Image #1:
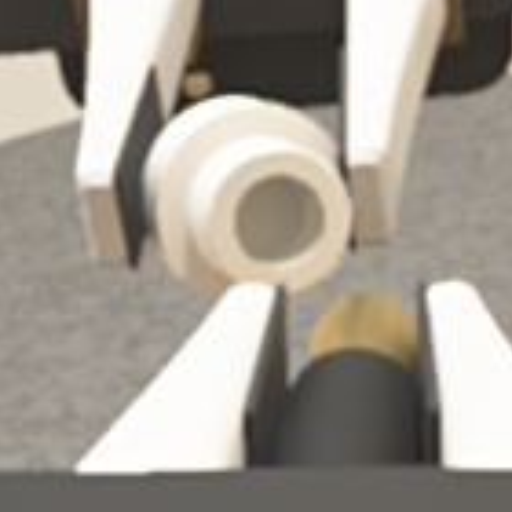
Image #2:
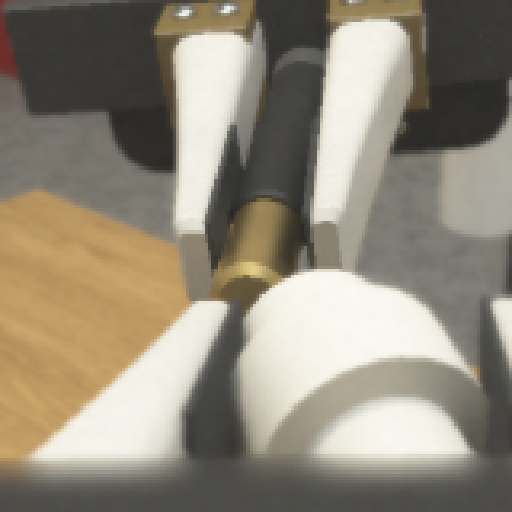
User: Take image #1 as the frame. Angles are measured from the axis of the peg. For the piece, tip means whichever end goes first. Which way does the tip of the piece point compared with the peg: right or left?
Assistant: Right

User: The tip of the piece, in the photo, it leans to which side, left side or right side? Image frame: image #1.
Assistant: right

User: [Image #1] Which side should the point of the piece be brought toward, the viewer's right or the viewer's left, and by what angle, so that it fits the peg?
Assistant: The viewer's left, 18°

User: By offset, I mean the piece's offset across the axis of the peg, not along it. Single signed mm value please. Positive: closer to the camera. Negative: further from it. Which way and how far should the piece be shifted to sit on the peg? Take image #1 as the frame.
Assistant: -3.5

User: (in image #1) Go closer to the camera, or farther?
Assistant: Farther.

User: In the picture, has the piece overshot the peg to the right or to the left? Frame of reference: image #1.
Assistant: It has overshot to the left.

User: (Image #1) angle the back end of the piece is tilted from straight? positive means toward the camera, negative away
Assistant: -12°

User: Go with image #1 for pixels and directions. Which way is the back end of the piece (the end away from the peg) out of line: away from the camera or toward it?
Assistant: Away from the camera

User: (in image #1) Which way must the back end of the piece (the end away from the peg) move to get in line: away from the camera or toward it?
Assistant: Toward it
